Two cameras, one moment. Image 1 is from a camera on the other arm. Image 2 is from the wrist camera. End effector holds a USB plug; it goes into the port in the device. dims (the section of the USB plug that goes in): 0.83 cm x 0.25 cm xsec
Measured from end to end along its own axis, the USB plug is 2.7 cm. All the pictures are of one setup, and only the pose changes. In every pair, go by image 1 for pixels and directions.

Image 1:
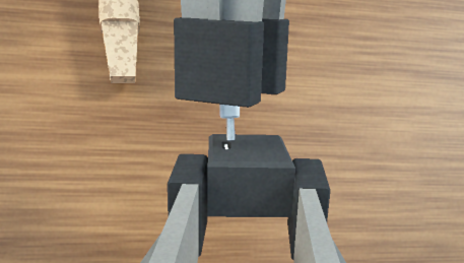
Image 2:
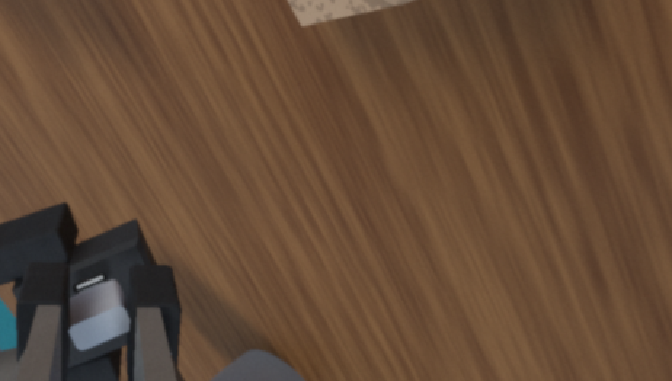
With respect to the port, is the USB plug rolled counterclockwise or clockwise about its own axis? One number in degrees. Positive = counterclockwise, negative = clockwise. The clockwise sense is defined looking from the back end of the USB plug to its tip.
-1

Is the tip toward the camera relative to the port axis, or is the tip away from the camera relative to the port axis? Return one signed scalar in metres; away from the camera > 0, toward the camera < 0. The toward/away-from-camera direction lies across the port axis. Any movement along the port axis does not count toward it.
0.001

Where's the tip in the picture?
(230, 138)

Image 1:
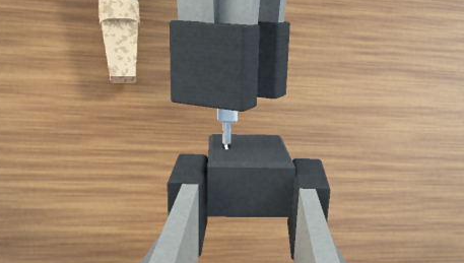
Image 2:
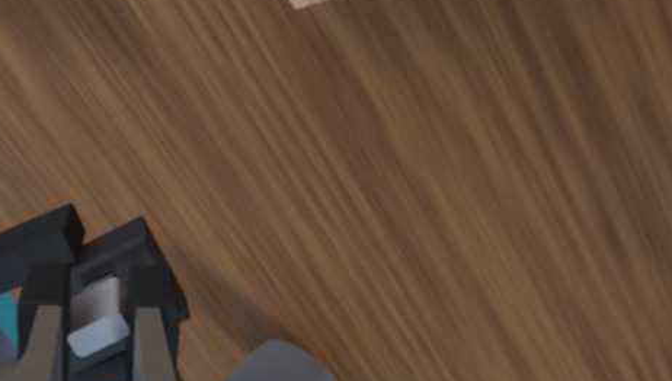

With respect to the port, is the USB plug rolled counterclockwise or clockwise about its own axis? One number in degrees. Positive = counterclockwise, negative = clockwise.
0

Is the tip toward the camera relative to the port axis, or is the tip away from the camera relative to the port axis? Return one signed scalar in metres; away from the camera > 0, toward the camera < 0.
0.000

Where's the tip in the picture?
(226, 141)

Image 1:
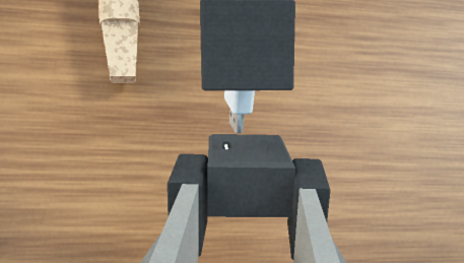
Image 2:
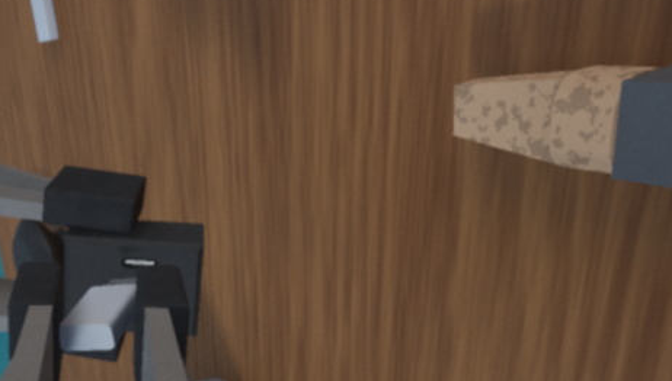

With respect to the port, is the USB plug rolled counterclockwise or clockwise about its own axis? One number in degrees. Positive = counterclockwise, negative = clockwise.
14

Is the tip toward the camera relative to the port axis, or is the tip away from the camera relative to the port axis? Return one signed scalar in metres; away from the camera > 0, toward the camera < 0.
-0.002

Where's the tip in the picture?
(235, 127)
